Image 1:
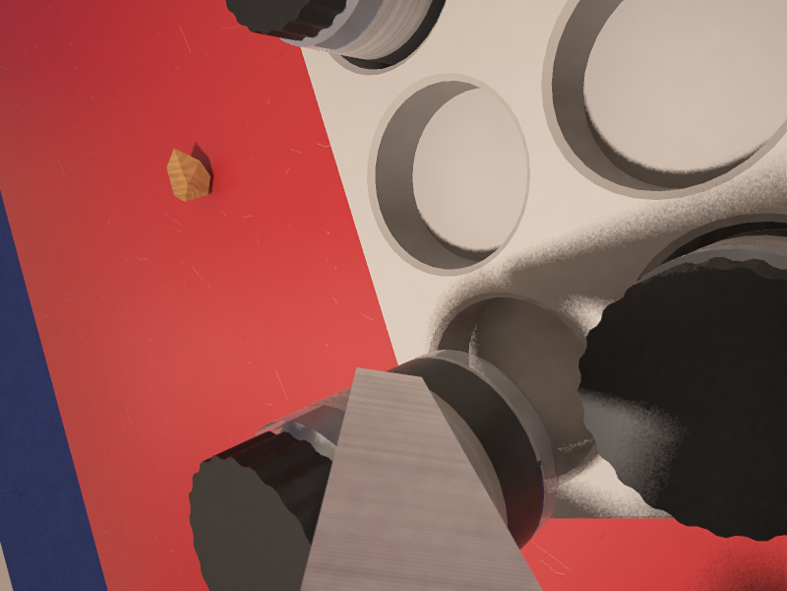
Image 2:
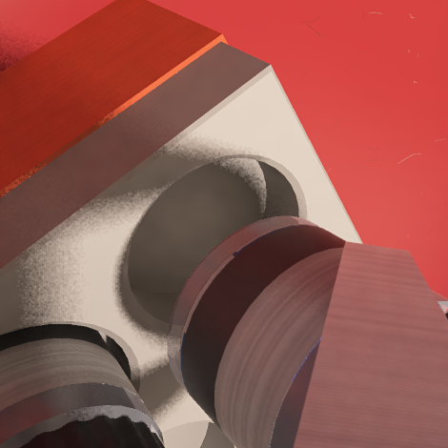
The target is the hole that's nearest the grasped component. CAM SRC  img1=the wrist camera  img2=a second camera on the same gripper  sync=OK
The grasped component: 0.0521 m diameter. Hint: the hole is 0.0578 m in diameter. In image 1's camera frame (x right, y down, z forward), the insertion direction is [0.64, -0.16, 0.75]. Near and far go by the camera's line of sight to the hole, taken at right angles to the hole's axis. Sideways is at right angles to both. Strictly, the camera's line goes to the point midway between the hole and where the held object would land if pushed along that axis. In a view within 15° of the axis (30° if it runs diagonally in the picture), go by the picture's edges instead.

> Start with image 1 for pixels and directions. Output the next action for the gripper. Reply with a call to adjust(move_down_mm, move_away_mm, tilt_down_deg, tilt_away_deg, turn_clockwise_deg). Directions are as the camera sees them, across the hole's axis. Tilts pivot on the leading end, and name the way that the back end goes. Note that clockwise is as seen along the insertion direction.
adjust(-7.2, 3.9, -1, -5, 0)
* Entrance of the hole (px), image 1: (507, 391)
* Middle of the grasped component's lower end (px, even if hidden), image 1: (470, 444)
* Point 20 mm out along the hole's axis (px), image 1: (471, 411)
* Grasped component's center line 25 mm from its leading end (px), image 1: (406, 487)
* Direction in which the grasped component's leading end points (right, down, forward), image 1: [0.68, -0.22, 0.70]
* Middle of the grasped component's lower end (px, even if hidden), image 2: (257, 305)
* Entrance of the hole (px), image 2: (225, 247)
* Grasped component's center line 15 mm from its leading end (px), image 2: (292, 333)
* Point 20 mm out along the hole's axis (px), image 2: (259, 279)
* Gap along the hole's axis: 32.1 mm
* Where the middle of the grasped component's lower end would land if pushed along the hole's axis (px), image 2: (201, 249)
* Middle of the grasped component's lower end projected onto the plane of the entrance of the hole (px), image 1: (529, 406)

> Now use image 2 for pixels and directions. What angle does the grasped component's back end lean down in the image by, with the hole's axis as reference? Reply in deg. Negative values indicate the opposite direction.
-4

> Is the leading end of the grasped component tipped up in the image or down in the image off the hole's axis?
Down
